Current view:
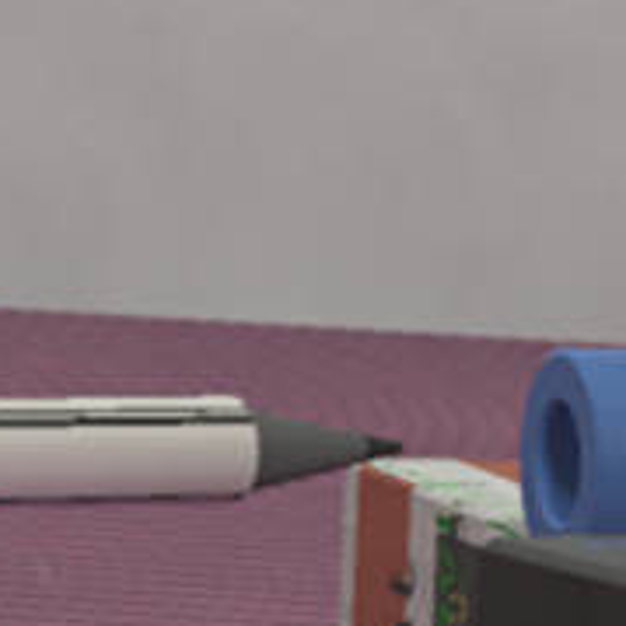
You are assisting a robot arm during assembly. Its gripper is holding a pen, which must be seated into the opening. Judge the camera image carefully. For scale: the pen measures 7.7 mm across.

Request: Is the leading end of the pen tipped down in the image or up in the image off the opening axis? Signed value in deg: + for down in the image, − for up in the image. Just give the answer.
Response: -1
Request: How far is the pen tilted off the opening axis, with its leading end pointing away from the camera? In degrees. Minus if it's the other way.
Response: 12
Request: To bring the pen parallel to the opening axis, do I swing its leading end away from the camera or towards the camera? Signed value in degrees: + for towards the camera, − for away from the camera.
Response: 12
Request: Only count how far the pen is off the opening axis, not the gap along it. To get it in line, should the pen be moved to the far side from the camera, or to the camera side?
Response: To the camera side, 4 mm.
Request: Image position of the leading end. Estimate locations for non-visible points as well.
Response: [401, 447]
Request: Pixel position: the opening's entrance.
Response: [557, 463]
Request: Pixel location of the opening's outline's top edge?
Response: [557, 403]
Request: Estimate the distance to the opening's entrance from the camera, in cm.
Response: 55.6 cm
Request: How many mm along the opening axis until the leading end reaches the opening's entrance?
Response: 11 mm
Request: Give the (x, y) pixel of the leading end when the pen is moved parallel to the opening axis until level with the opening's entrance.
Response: [537, 449]
